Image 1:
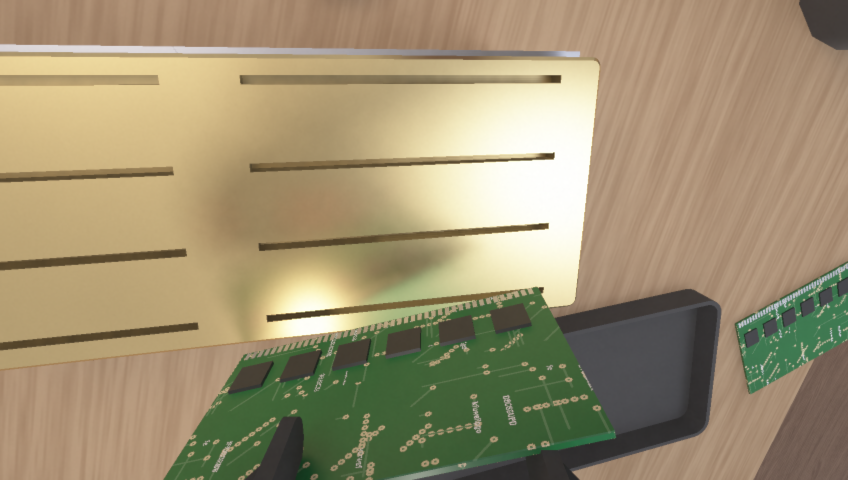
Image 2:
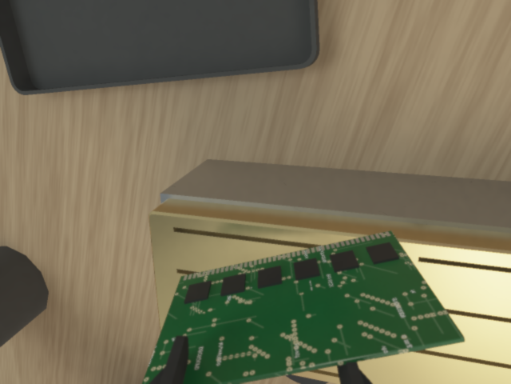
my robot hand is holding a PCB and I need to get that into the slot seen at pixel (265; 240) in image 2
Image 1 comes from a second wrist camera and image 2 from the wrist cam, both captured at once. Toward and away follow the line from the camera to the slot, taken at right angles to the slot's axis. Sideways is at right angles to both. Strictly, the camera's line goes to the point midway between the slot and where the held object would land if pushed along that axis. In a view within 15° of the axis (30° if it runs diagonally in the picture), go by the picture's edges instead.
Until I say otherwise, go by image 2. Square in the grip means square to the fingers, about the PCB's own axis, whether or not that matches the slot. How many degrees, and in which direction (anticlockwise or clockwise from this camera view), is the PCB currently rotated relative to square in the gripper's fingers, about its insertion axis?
14°, anticlockwise
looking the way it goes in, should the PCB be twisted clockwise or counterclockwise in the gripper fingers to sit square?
clockwise
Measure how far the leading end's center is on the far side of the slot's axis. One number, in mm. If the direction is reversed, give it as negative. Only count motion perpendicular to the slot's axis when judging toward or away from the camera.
-3.6
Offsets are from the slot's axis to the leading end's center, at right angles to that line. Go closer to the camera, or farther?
Farther.
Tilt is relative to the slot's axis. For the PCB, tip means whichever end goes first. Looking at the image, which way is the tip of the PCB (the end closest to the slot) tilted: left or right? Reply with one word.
left
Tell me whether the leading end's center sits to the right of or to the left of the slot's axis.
Right
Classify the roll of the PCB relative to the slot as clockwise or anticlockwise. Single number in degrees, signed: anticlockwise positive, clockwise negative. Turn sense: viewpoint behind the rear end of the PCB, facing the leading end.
14
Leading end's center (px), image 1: (387, 323)
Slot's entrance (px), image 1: (413, 303)
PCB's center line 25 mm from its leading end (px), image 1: (380, 372)
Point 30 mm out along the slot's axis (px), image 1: (438, 352)
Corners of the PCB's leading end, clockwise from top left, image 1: (250, 352), (529, 287), (530, 292), (252, 357)
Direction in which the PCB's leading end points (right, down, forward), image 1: [0.00, -0.32, 0.95]
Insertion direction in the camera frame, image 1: [-0.23, -0.31, 0.92]
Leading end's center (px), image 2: (283, 255)
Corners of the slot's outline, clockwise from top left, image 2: (176, 227), (366, 250), (366, 255), (176, 232)
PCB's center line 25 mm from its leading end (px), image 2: (287, 291)
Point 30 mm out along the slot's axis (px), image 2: (247, 277)
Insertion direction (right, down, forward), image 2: [0.25, -0.32, 0.91]
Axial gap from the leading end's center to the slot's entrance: 10.8 mm
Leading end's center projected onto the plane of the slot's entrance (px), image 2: (288, 243)
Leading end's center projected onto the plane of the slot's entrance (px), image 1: (382, 307)
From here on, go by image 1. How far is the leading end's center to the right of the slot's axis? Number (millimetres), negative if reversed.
-9.6
